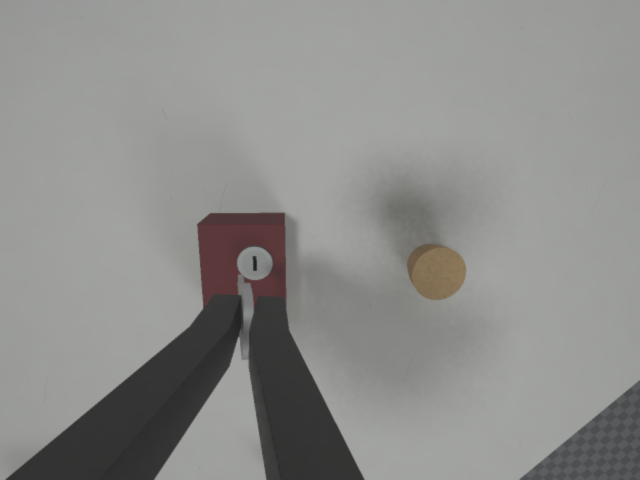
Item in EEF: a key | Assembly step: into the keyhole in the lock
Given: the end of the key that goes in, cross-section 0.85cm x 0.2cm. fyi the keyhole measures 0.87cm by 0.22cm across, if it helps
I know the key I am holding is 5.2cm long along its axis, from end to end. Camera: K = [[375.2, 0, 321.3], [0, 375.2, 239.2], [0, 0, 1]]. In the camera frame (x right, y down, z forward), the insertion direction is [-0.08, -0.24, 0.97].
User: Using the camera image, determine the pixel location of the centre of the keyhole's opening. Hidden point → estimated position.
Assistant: (254, 263)

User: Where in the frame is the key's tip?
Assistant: (240, 281)

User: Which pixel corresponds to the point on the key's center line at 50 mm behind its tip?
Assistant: (247, 332)

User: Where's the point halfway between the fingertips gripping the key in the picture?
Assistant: (249, 312)

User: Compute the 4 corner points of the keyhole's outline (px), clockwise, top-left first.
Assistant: (252, 255), (256, 255), (257, 271), (253, 271)

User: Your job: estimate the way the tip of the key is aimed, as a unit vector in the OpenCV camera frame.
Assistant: [-0.25, -0.21, 0.94]

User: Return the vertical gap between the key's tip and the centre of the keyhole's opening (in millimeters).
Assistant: 42.0 mm

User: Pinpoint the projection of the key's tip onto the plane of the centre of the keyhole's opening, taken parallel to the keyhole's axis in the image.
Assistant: (249, 254)

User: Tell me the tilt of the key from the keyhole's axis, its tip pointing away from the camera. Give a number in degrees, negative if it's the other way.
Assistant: 5

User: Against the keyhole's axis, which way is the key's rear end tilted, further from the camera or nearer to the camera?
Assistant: nearer

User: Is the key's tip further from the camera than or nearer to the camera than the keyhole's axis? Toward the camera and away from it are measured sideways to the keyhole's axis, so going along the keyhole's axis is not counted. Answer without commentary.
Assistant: nearer

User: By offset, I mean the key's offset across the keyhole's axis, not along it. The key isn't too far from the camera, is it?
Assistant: No, it isn't.
